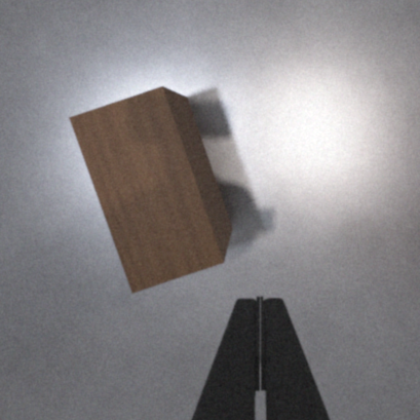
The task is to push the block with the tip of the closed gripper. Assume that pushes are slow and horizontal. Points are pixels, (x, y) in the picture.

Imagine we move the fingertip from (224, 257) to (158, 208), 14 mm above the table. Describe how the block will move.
It slides, and turns clockwise by about 25° (seen from above).
